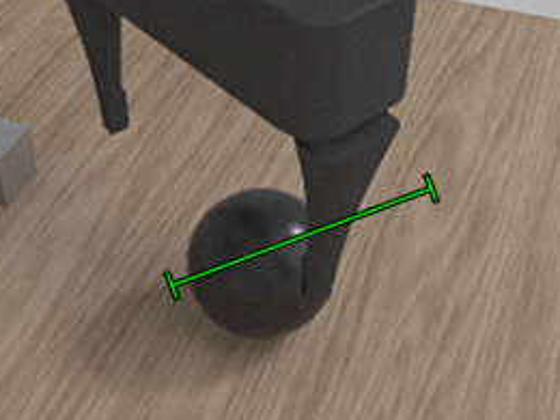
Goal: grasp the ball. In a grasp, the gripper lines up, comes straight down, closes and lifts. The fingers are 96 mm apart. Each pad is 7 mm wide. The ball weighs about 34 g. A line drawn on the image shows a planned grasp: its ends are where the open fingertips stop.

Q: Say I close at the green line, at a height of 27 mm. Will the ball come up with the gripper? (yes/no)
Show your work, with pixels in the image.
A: Open fingertips: [171, 285] and [431, 188]
Way in: clear.
The fingers overlap it by 20 mm from their tips.
Width at the pads: 47 mm
Once gripped, the pads press on it about 10° from head-on.
Weight: about 34 g
Center of mass: [261, 263], 1 mm horizontally from the middle of where it's gripped
The pads can hold that.
Answer: yes
